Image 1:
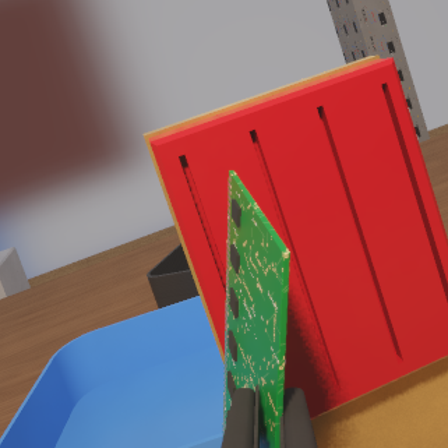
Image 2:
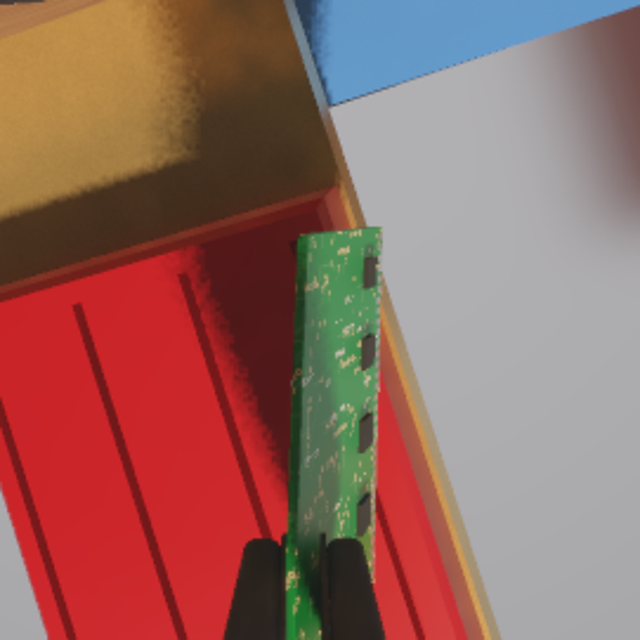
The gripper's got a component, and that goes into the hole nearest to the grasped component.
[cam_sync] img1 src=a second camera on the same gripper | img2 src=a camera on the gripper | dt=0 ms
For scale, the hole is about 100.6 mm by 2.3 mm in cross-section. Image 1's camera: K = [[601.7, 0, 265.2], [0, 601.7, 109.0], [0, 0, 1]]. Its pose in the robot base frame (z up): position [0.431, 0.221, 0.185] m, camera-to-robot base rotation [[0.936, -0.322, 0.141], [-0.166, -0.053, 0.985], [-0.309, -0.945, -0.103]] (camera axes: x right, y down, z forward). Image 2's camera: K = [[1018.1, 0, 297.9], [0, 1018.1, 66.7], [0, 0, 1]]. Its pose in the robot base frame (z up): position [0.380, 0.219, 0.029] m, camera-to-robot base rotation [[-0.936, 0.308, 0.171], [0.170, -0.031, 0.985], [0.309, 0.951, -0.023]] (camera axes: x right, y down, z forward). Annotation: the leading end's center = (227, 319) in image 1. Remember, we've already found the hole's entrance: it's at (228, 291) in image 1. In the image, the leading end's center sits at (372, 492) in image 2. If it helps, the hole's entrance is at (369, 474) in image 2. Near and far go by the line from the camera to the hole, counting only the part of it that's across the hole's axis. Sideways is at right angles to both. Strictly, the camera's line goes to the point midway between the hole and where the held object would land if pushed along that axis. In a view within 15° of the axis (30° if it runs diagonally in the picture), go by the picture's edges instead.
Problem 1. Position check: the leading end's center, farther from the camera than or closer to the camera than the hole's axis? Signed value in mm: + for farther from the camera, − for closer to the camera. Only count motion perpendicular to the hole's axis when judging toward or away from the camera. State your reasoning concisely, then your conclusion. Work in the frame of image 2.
Image 2: leading end at (372, 492), hole at (369, 474)
Image 1: leading end at (227, 319), hole at (228, 291)
Let g be the gap along the axis, d the offset away from image 2's camera, and s the offset to the right in image 2
s ≈ 1.5 mm
In image 2 it looks 2.8 mm out along the axis: 0.44 g + 0.9 d - 0.01 s = 2.8
In image 1 it looks 7.5 mm out along the axis: 0.36 g - 0.69 d - 0.63 s = 7.5
Solving: g = 15.2 mm, d = -4.3 mm
=> -4.3

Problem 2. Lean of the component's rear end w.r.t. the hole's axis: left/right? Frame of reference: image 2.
left

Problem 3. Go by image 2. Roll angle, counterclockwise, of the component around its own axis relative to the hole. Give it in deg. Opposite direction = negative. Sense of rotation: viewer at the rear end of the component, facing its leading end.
-18

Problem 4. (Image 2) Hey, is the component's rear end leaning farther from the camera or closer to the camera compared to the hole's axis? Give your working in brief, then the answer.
If it were straight, the component would be seen about 27° from end-on
It's seen about 19° from end-on
Its rear end leans 27 - 19 = 8° closer to the camera, so its leading end points farther from the camera
=> closer
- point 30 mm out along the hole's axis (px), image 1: (244, 325)
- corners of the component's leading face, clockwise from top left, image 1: (228, 178), (233, 178), (226, 446), (222, 447)
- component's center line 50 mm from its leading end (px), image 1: (268, 430)
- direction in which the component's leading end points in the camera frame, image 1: [-0.26, -0.21, 0.94]
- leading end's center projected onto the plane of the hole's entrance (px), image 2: (383, 458)
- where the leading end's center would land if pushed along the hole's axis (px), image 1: (220, 302)

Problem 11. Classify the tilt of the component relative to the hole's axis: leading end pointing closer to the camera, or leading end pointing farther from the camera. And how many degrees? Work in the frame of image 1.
closer, 10°
